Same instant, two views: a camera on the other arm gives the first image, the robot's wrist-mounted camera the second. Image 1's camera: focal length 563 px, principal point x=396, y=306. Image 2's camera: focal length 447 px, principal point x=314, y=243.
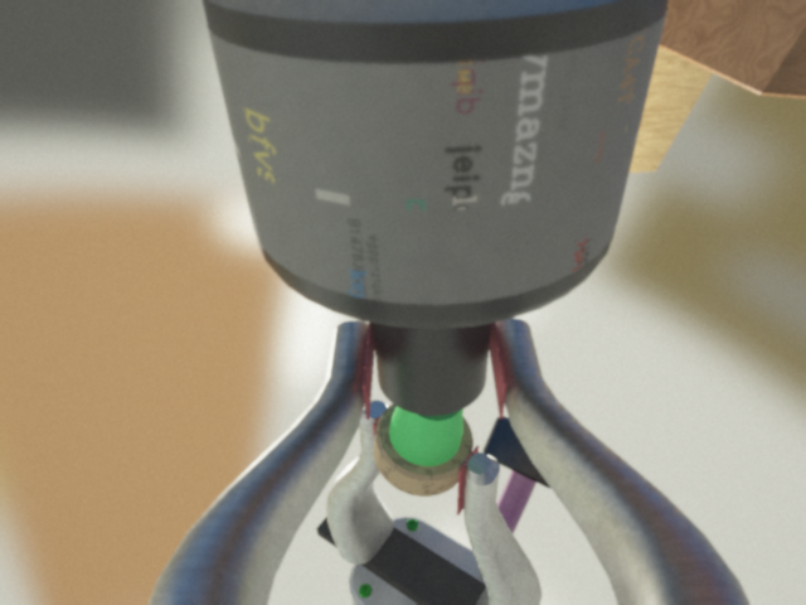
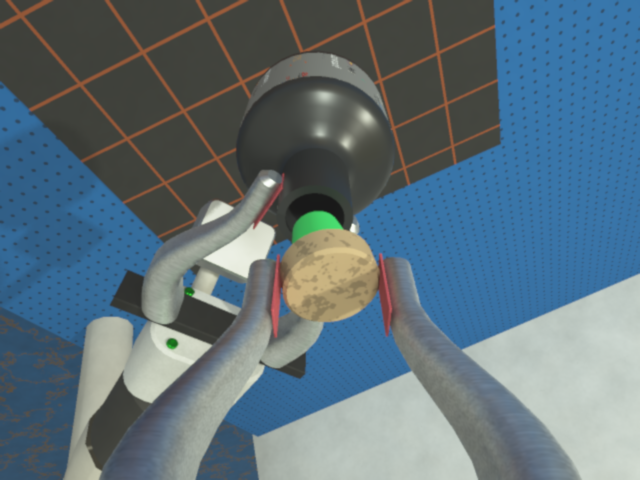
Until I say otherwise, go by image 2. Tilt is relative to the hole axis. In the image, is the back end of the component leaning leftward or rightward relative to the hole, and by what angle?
Rightward, 9.7°

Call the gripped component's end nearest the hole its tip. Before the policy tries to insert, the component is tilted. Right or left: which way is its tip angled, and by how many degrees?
Left, 9.7 degrees

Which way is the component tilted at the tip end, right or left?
Left

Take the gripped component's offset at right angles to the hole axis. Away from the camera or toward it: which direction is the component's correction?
Away from the camera.

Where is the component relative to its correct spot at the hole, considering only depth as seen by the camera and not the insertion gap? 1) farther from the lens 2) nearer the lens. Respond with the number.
2

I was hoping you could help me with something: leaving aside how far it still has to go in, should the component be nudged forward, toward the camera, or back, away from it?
back
